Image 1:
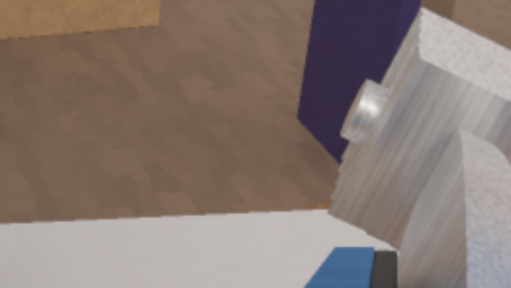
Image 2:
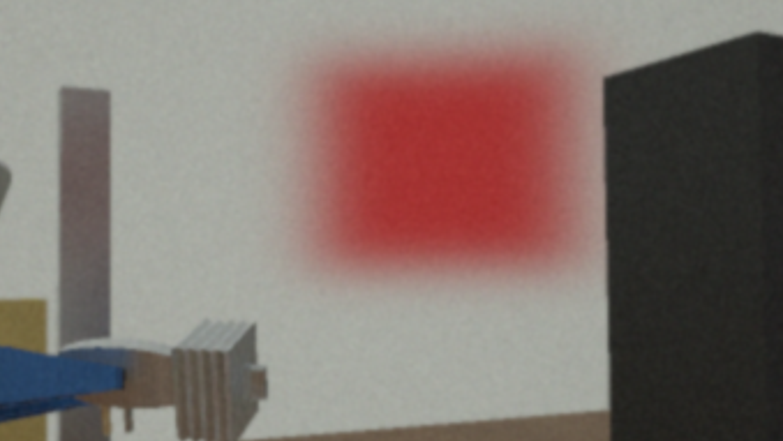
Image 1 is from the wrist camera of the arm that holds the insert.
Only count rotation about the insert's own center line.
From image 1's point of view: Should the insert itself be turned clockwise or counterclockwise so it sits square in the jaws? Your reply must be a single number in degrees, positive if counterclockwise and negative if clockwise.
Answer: 26
